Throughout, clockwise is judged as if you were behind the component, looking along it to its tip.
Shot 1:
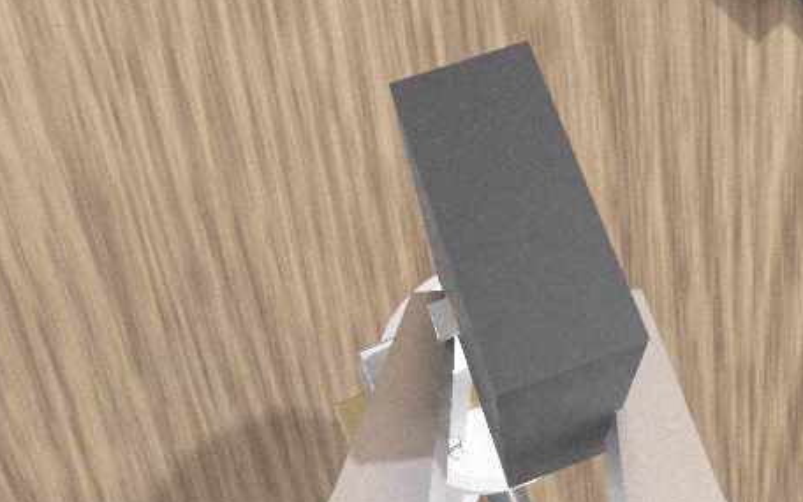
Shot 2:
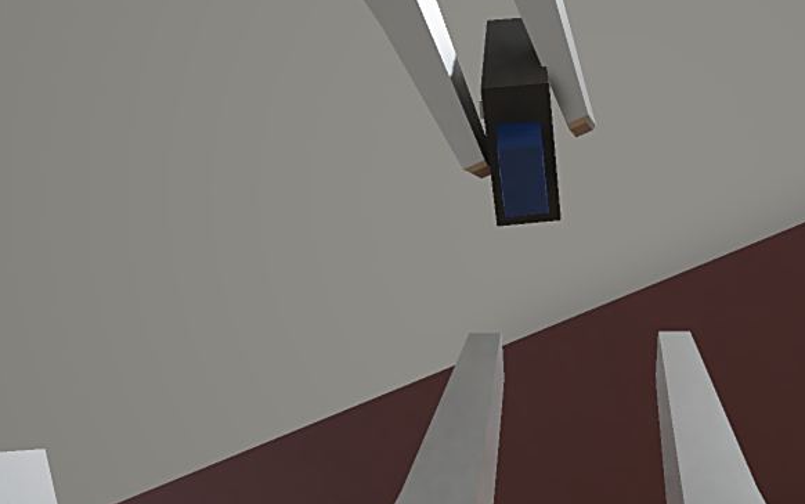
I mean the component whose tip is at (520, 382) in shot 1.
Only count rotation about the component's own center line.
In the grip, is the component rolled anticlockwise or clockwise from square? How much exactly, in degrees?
20° anticlockwise
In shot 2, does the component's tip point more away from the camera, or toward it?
Toward
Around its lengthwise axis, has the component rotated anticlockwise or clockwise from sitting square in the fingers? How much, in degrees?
20° anticlockwise
